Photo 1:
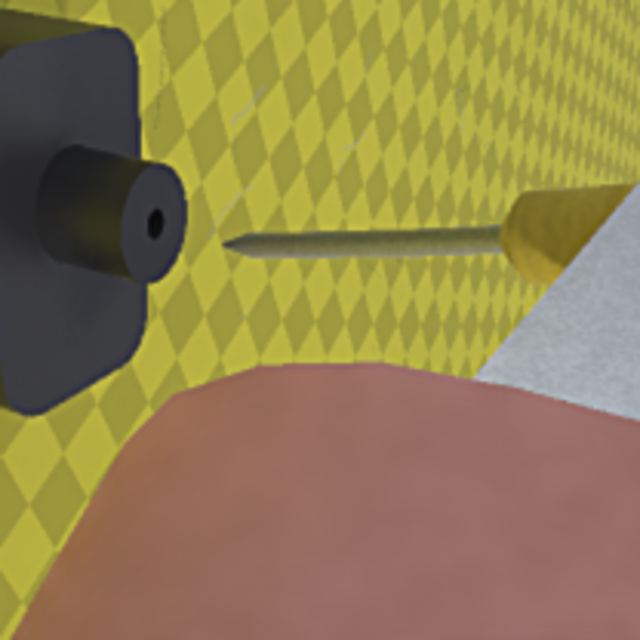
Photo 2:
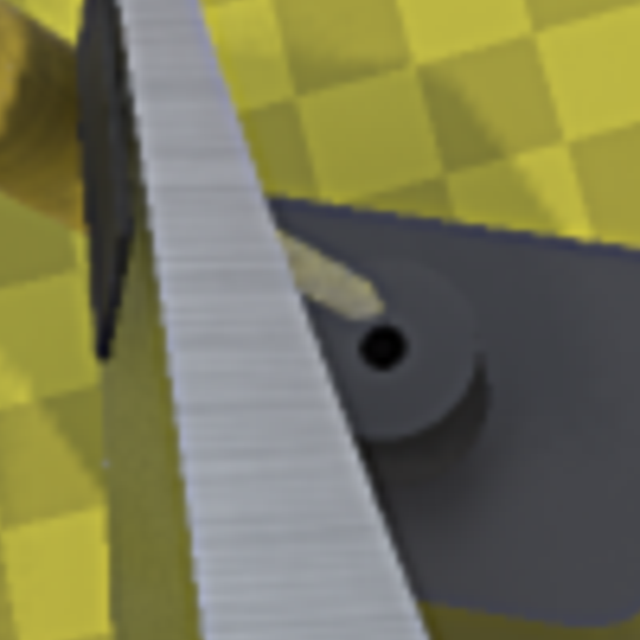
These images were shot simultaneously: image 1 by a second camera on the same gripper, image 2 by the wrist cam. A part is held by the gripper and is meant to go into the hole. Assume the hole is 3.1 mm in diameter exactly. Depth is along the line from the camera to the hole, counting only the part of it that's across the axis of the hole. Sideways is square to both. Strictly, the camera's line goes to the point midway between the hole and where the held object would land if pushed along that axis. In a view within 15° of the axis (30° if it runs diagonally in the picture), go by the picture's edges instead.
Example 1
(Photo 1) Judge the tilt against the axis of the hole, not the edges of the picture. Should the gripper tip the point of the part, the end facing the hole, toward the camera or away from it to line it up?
Toward the camera
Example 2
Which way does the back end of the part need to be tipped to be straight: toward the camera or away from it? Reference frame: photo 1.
The back end needs to be tipped away from the camera.
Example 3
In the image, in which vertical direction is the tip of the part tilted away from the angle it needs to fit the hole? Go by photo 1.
Down
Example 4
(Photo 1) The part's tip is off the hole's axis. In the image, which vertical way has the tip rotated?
Down
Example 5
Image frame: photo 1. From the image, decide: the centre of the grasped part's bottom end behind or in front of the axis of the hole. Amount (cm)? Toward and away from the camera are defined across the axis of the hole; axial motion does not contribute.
0.0 cm
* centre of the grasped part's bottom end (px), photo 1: (222, 245)
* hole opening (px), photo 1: (155, 223)
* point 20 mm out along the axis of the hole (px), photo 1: (341, 261)
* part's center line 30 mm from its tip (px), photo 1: (493, 239)
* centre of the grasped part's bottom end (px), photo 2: (378, 311)
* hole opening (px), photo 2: (383, 347)
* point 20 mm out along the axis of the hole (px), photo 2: (350, 226)
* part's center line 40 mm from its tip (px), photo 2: (76, 141)
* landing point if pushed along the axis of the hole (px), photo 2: (389, 355)
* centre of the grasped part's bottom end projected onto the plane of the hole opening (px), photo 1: (153, 230)
